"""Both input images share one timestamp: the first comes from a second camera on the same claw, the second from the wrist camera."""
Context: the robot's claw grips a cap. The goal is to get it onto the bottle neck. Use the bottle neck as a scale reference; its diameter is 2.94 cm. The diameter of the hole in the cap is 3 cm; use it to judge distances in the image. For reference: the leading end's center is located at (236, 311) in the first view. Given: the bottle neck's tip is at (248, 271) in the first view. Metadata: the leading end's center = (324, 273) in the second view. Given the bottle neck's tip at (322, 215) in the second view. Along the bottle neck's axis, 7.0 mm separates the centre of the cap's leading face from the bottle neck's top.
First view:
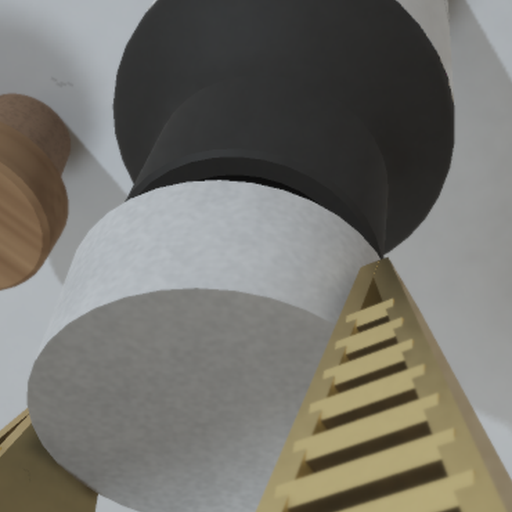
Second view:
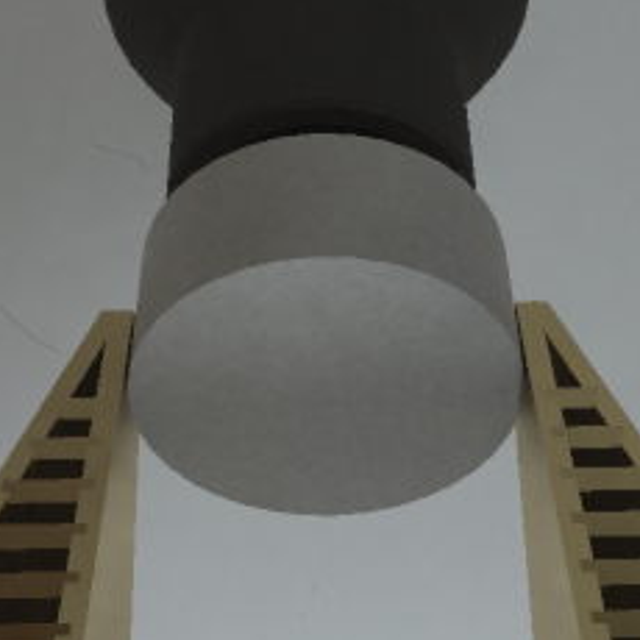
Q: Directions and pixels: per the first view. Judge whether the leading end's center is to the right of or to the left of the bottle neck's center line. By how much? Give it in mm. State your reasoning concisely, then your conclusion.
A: Leading end at (236, 311), bottle neck at (248, 271)
Gap along the axis ≈ 7.0 mm
Pushed straight on, it lands at (247, 272)
Its miss has a component of 1.1 px to the left
Scale that way ≈ 9.29 px/mm
Offset = 1.1 / 9.29 = 0.1 mm
=> 0.1 mm left
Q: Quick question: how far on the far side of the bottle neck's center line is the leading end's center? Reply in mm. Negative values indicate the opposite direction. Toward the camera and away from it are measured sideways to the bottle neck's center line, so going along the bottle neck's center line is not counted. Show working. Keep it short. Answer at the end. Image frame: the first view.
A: The first view: leading end at (236, 311), bottle neck at (248, 271)
The second view: leading end at (324, 273), bottle neck at (322, 215)
Let g be the gap along the axis, d the offset away from the first view's camera, and s the offset to the right in the first view
s ≈ -0.1 mm
In the first view it looks 4.3 mm out along the axis: 0.6 g + 0.8 d = 4.3
In the second view it looks 5.3 mm out along the axis: 0.75 g - 0.48 d - 0.46 s = 5.3
Solving: g = 7.1 mm, d = 0.1 mm
=> 0.1
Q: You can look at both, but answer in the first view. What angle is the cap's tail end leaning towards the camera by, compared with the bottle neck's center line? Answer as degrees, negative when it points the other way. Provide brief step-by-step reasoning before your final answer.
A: If it were straight, the cap would be seen about 39° from end-on
It's seen about 44° from end-on
Its tail end leans 44 - 39 = 5° further from the camera, so its leading end points nearer to the camera
=> -5
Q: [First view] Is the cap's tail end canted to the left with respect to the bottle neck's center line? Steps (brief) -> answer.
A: Leading end at (236, 311)
10 mm back along its center line: (225, 383)
If it were straight, that would be at (218, 376)
The difference has a component of 8.3 px to the right
At about 10.74 px/mm, that's 8.3 / 10.74 = 0.8 mm
Its tail end leans asin(0.8 / 10) = 5° that way, so its leading end points to the left
=> No
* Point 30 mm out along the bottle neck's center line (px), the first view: (191, 480)
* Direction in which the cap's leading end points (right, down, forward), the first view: [-0.05, -0.68, 0.73]
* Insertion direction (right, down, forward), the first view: [0.00, -0.61, 0.80]
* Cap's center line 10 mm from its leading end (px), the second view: (325, 354)
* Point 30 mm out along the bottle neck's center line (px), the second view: (327, 492)
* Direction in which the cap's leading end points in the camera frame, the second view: [-0.02, -0.70, 0.71]
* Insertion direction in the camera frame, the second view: [-0.02, -0.78, 0.63]
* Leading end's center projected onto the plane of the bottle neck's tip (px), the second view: (323, 215)
